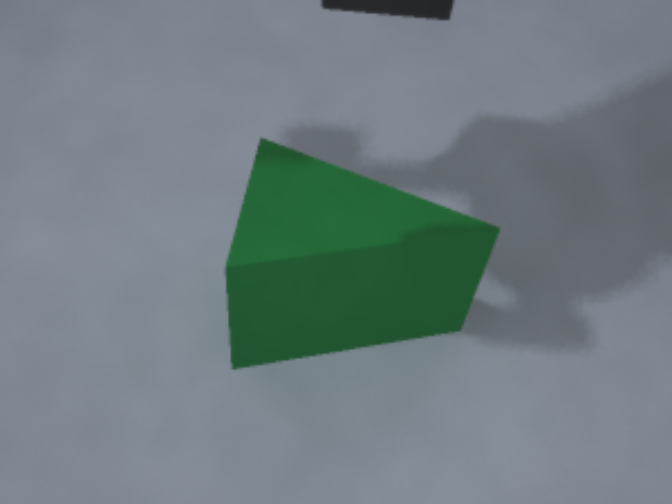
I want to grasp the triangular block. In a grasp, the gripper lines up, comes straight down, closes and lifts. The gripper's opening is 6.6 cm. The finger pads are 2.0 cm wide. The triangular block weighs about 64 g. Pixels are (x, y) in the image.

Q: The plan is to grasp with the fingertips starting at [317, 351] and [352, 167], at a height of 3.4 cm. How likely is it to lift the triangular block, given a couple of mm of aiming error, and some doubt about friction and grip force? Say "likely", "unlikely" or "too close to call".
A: likely
